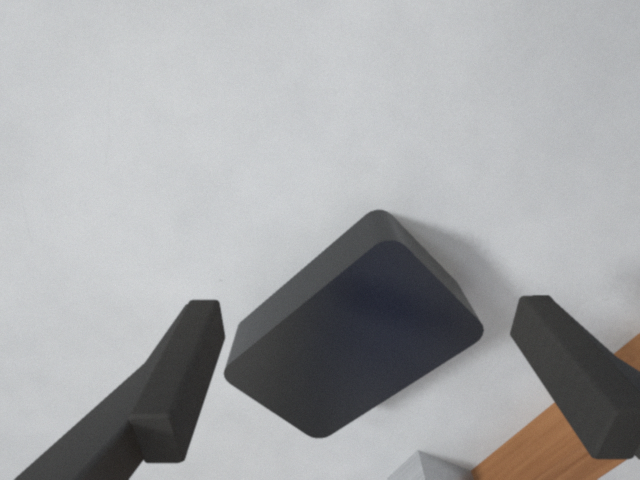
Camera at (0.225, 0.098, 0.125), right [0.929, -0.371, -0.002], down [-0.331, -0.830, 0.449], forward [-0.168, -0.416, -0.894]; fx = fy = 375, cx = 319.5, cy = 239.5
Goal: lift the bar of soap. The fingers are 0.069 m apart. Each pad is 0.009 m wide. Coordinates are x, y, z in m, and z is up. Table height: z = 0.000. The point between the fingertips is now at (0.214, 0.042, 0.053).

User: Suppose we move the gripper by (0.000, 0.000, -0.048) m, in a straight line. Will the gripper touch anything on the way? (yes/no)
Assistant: no

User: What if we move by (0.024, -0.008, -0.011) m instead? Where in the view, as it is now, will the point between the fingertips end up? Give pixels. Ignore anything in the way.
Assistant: (459, 286)

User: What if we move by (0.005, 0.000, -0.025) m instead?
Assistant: (375, 258)

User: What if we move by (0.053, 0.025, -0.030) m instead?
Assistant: (518, 112)
